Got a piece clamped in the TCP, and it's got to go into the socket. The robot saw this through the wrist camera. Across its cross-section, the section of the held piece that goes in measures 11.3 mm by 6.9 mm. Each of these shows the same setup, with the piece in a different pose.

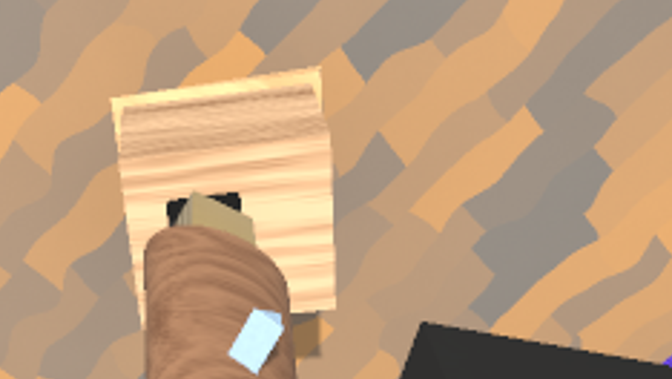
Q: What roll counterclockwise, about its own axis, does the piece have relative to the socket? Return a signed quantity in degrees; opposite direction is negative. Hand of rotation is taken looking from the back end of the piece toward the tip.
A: -32.3
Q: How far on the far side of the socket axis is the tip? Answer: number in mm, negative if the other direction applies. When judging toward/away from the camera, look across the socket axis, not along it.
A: 0.2
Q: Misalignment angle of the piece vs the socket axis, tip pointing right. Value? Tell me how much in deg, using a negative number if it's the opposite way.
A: 1.2
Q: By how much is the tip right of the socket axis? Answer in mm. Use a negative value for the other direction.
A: 1.5
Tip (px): (213,221)

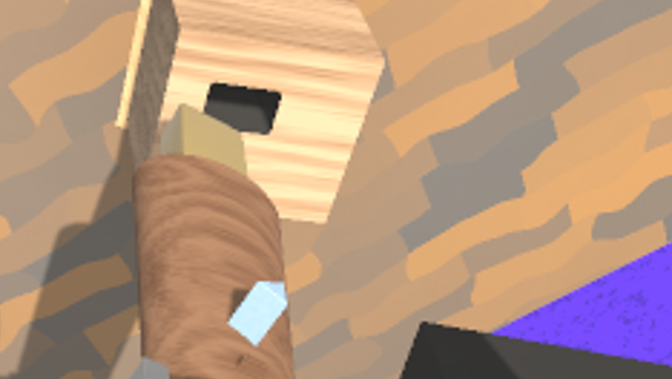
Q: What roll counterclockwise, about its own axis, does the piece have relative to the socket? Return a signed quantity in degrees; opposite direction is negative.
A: -17.1
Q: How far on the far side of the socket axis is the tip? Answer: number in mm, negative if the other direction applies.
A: -3.6
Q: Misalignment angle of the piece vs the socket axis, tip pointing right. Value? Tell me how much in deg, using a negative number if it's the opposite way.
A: 4.5
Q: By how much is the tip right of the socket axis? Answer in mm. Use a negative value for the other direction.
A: -7.1
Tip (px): (201,134)

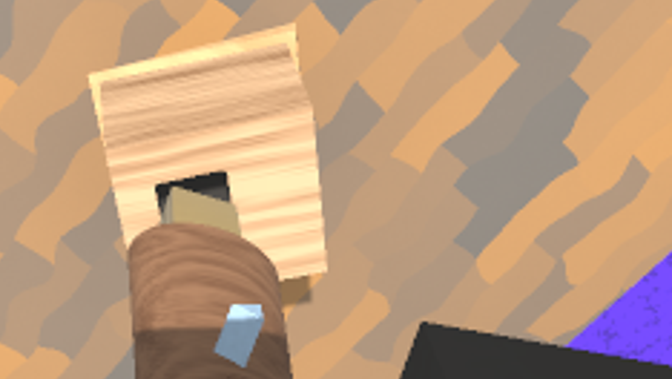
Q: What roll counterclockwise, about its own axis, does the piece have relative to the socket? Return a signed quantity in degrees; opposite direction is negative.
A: -28.1
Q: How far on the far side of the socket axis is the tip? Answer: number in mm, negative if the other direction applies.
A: -0.2
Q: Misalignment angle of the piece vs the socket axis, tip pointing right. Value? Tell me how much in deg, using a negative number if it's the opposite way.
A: 2.0
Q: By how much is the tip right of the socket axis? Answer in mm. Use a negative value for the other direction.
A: 0.2
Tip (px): (197,213)

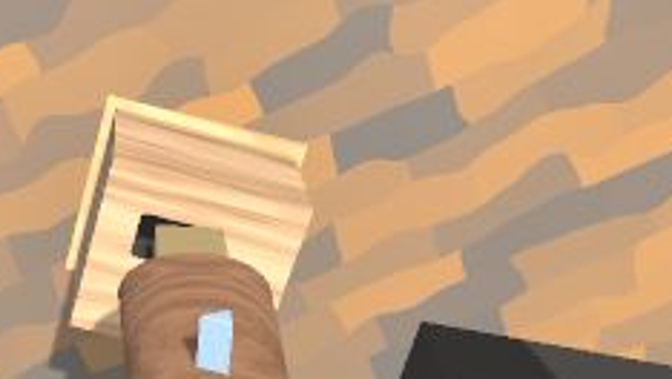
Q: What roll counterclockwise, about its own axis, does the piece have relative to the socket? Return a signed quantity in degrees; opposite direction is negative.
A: 12.2
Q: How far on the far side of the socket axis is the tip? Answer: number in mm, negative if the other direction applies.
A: 0.6
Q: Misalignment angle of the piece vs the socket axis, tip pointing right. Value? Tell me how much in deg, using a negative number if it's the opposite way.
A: -1.0
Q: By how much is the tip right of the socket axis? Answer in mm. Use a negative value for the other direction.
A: 2.7
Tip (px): (187,245)

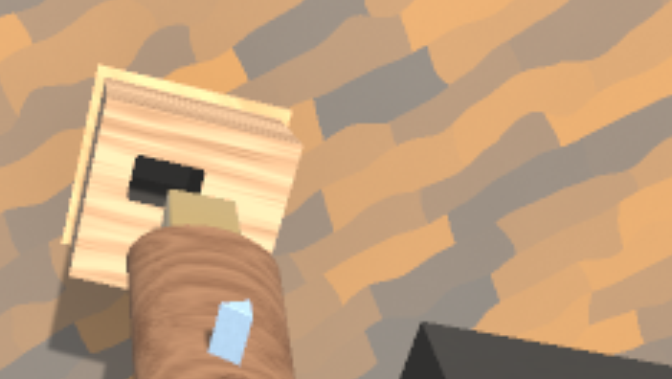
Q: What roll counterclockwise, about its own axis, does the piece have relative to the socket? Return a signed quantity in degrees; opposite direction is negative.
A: 2.4
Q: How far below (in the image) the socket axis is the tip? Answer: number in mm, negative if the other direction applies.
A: 2.7
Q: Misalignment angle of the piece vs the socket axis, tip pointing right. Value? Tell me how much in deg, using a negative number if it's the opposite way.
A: 1.8
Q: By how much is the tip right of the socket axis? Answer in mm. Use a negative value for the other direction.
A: 4.8
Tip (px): (197,213)

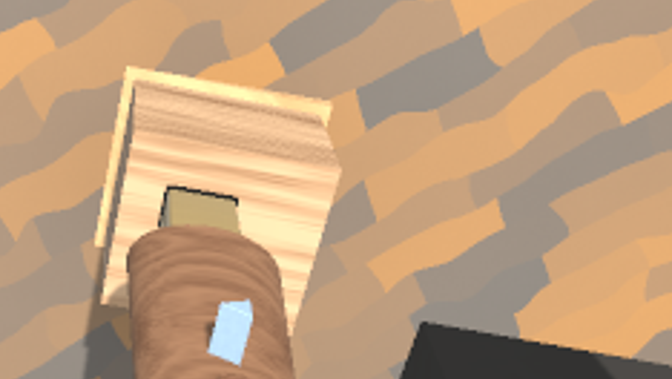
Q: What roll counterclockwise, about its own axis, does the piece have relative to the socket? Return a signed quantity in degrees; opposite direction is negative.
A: 0.0
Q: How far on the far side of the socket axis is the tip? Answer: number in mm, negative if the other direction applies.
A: 0.0
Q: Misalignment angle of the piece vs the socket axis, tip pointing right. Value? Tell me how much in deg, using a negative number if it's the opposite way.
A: 0.0
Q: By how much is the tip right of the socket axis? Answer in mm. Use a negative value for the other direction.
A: 0.0
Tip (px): (197,213)

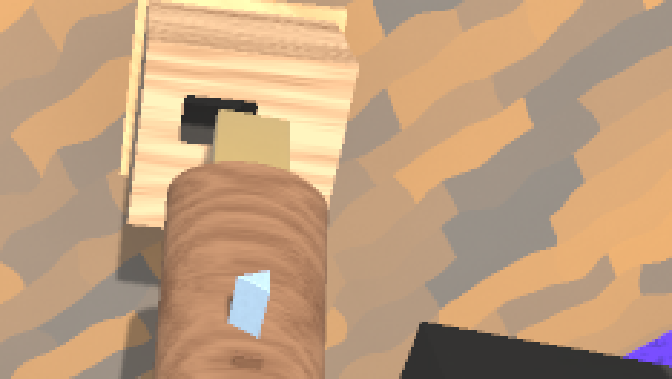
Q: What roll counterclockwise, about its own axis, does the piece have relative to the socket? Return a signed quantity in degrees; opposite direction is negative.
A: -0.8
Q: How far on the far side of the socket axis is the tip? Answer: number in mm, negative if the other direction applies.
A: -0.6
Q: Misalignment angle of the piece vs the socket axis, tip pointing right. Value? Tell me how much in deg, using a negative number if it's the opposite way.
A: 7.0
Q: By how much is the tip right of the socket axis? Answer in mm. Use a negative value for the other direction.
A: 4.7
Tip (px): (250,133)
